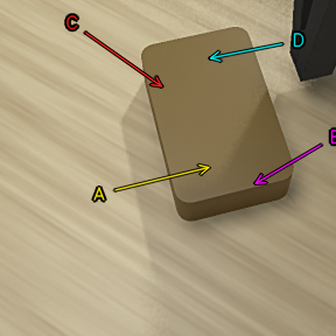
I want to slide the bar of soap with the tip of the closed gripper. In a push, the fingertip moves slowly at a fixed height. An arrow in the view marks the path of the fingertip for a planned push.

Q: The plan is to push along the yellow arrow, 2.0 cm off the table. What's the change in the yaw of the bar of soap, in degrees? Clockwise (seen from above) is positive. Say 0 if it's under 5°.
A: -22
